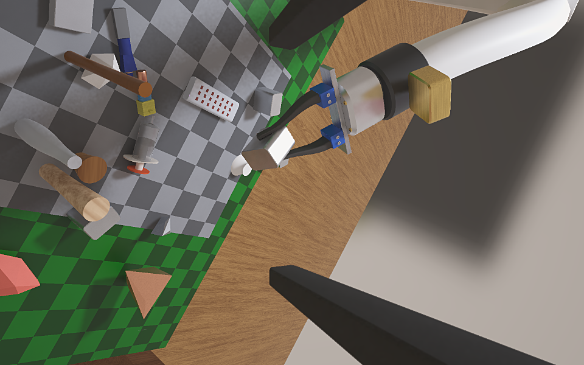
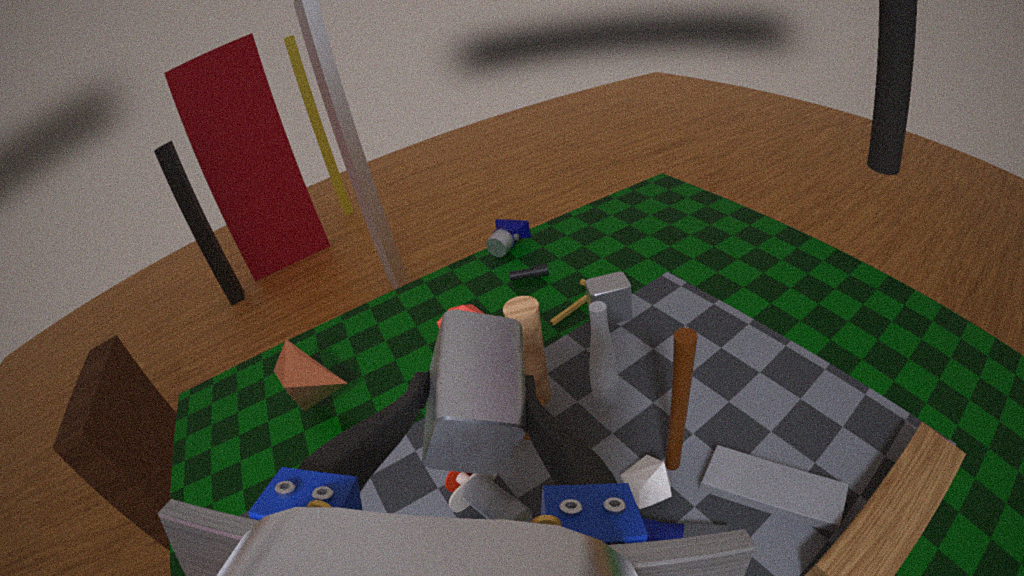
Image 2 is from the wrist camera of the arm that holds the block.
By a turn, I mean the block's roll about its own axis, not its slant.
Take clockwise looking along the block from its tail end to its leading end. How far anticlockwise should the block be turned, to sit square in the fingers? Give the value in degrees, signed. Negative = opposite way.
14.4
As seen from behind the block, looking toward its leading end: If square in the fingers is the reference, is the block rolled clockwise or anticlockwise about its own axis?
Clockwise
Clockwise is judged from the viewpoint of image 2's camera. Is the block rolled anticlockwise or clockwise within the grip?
Clockwise
